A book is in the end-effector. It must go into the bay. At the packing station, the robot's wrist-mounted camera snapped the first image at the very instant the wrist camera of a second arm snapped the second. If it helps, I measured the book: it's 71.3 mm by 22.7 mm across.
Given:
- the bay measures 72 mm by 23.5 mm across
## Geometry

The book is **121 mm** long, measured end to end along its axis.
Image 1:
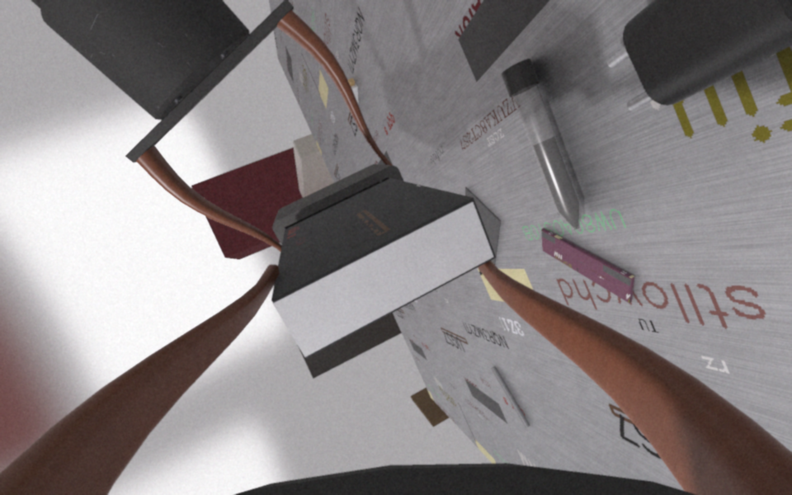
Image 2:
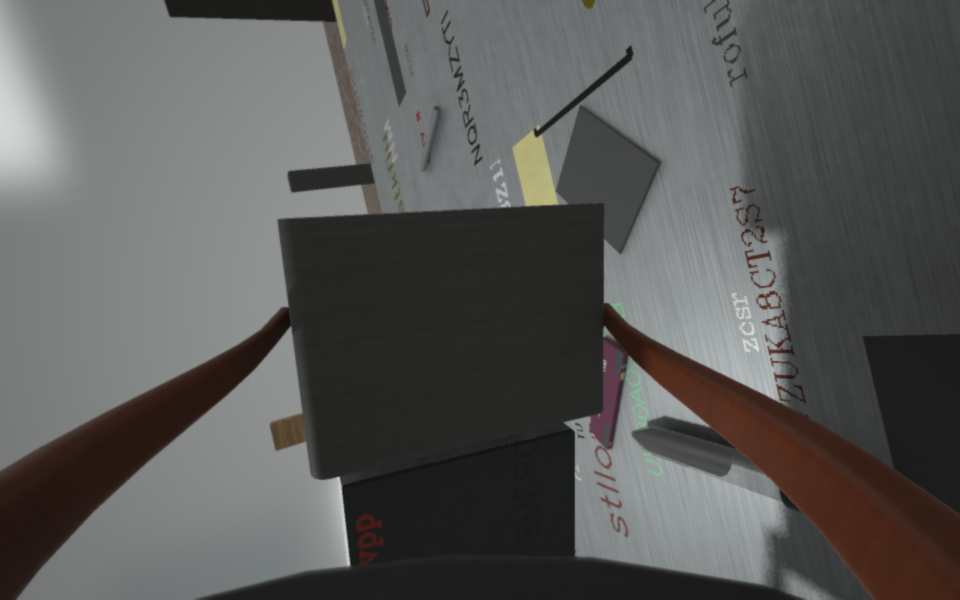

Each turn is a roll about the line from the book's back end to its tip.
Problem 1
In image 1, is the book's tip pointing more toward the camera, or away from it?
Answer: away
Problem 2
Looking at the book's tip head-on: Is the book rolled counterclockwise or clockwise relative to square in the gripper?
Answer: clockwise
